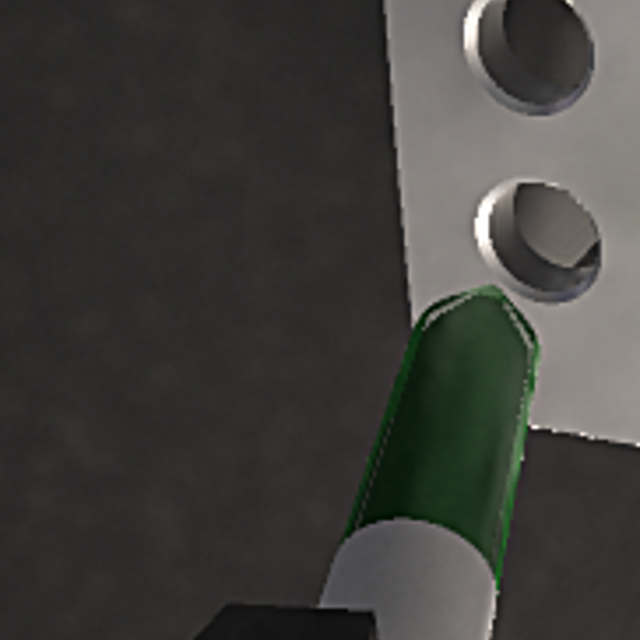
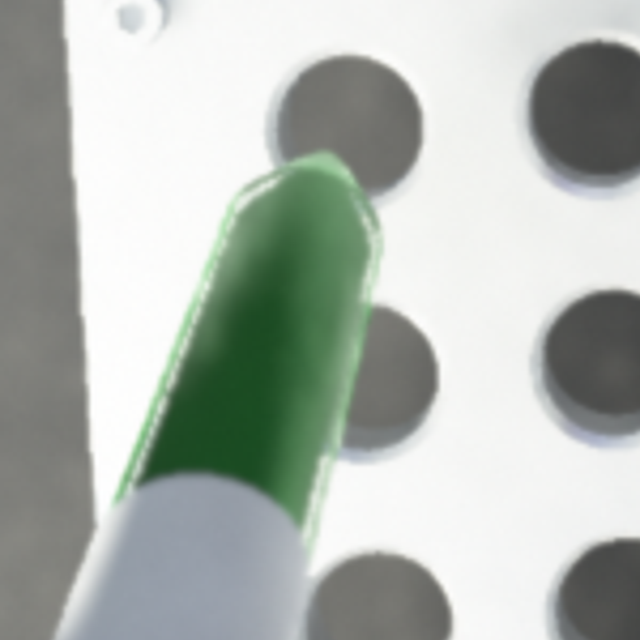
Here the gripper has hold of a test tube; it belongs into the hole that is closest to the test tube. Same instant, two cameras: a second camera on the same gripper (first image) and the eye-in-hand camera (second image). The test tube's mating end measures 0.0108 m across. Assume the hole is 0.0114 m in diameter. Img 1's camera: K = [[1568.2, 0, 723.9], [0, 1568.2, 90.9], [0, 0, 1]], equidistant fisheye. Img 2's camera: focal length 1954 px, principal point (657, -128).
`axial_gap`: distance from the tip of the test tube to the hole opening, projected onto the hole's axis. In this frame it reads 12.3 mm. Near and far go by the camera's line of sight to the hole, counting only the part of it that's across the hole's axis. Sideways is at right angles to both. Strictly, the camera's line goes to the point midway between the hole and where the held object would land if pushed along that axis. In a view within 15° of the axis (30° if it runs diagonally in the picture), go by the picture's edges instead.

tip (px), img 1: (489, 297)
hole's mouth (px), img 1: (538, 241)
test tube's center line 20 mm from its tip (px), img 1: (457, 418)
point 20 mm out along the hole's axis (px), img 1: (439, 336)
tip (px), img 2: (324, 168)
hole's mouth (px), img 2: (349, 129)
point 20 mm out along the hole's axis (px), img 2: (301, 174)
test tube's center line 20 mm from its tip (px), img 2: (274, 330)
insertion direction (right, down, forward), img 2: [0.00, -0.01, 1.00]
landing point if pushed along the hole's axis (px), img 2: (351, 141)
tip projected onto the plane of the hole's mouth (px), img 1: (547, 241)
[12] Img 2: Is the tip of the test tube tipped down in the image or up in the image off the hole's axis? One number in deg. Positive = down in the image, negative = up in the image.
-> -19.1
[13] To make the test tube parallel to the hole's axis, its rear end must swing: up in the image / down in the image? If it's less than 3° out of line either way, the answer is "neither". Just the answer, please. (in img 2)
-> up
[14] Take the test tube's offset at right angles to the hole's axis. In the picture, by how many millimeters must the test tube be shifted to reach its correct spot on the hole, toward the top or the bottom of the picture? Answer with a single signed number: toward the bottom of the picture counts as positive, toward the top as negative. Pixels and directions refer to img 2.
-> -0.9 mm
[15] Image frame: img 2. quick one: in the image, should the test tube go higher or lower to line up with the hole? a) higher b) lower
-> a
